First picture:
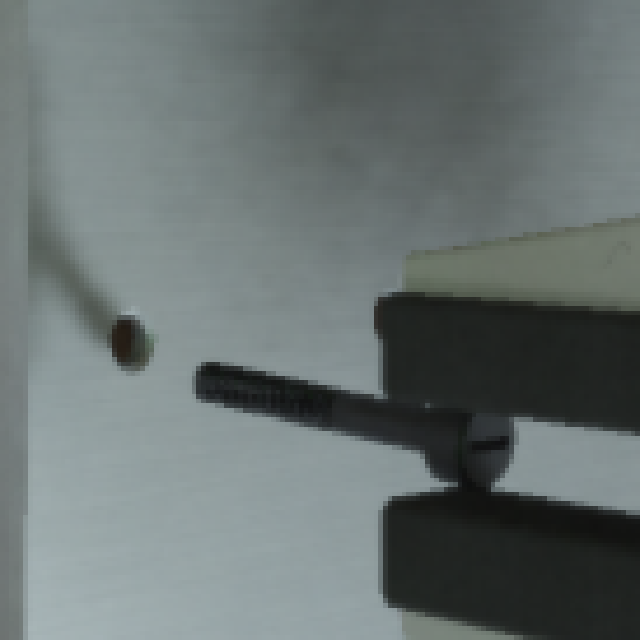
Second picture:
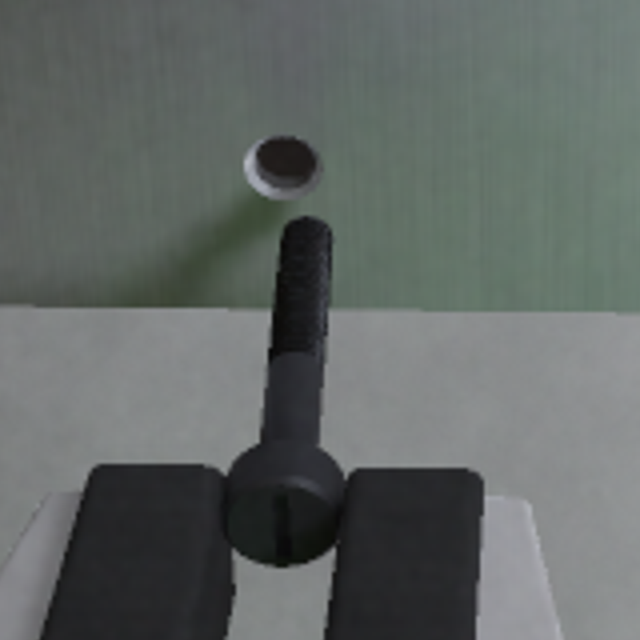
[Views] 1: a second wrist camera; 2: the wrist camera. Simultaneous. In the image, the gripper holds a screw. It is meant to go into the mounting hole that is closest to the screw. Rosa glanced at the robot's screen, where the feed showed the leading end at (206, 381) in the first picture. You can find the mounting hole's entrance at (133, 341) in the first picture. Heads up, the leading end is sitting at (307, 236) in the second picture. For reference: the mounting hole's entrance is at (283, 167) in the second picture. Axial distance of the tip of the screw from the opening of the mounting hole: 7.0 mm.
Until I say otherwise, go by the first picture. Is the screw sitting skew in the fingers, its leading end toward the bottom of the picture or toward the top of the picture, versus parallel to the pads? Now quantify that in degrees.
up, 4°
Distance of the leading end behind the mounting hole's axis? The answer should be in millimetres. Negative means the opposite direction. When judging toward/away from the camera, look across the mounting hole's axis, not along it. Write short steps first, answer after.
The first picture: leading end at (206, 381), mounting hole at (133, 341)
The second picture: leading end at (307, 236), mounting hole at (283, 167)
Let g be the gap along the axis, d the offset away from the first picture's camera, and s the offset downward in the first picture
s ≈ 2.1 mm
In the first picture it looks 5.3 mm out along the axis: 0.72 g + 0.69 d - 0.01 s = 5.3
In the second picture it looks 3.5 mm out along the axis: 0.56 g - 0.83 d - 0.05 s = 3.5
Solving: g = 7.0 mm, d = 0.4 mm
=> 0.4
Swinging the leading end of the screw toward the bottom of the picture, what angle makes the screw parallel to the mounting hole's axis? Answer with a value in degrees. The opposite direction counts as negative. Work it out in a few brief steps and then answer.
Leading end at (206, 381)
20 mm back along its center line: (451, 436)
If it were straight, that would be at (454, 416)
The difference has a component of 19.6 px toward the bottom of the picture
At about 16.35 px/mm, that's 19.6 / 16.35 = 1.2 mm
Its tail end leans asin(1.2 / 20) = 3° that way, so its leading end points toward the top of the picture
=> 3
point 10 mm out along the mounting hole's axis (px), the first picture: (240, 354)
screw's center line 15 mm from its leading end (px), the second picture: (291, 415)
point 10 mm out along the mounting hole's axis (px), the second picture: (261, 269)
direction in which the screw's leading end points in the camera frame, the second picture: [-0.05, -0.46, 0.88]
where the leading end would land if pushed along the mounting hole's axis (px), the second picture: (320, 167)
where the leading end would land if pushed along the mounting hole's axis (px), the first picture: (133, 370)
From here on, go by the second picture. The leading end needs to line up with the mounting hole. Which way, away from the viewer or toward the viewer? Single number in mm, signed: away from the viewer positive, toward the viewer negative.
0.5
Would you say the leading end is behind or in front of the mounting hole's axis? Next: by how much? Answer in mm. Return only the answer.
in front, 0.5 mm
